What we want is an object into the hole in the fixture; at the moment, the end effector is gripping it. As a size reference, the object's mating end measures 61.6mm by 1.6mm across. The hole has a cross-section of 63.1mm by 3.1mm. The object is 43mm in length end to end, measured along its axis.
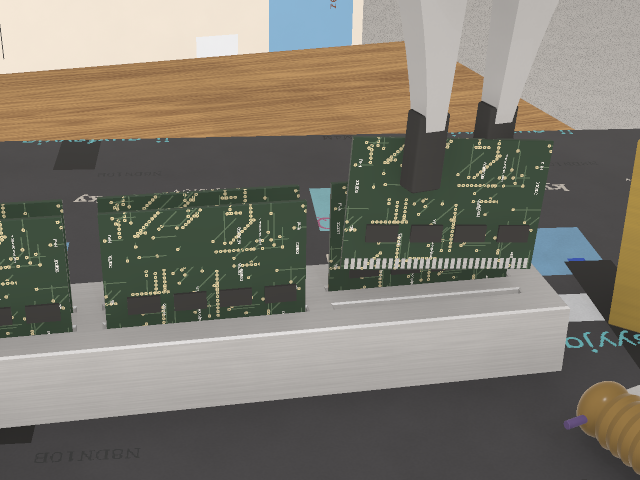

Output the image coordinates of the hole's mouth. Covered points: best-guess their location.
(428, 297)
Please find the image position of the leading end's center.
(436, 268)
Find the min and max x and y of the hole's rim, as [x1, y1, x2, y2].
[332, 287, 522, 308]
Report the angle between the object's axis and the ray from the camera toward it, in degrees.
64°
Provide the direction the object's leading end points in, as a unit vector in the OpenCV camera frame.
[-0.08, 0.90, 0.43]
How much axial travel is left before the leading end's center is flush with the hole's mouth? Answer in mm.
13.3 mm
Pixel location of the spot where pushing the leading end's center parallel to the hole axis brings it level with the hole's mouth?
(433, 305)
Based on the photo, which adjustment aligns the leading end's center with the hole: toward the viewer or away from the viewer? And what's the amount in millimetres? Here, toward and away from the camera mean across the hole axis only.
Away, 4.7 mm
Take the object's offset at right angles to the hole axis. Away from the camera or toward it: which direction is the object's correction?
Away from the camera.
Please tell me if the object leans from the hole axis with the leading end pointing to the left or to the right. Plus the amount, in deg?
Left, 3°
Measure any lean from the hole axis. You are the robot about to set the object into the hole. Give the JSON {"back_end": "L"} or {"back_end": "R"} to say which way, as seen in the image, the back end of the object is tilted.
{"back_end": "R"}
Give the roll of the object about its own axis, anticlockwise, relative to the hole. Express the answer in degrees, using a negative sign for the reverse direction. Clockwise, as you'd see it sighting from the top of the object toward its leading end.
-3
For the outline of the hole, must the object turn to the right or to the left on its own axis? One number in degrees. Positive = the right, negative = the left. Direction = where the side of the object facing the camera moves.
3
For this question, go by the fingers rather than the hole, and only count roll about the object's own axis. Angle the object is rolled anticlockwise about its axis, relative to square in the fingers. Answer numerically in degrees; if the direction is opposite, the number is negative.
-21
